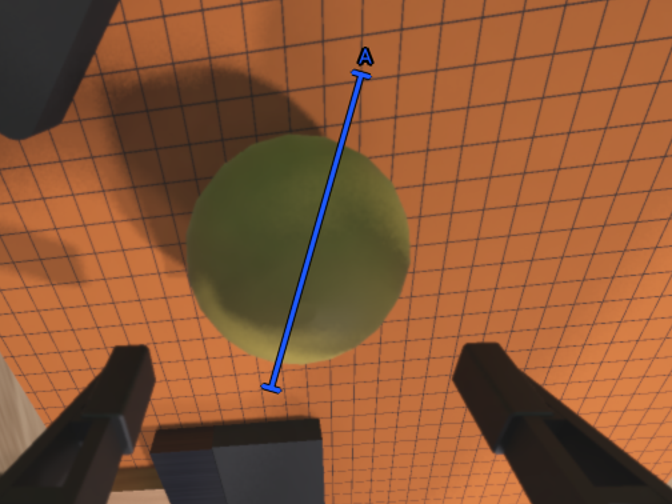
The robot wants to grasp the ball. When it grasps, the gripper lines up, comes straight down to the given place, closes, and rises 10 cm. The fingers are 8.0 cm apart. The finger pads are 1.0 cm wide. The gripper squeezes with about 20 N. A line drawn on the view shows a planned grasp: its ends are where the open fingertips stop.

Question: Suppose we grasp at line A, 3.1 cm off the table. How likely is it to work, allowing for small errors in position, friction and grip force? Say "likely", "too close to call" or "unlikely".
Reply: likely
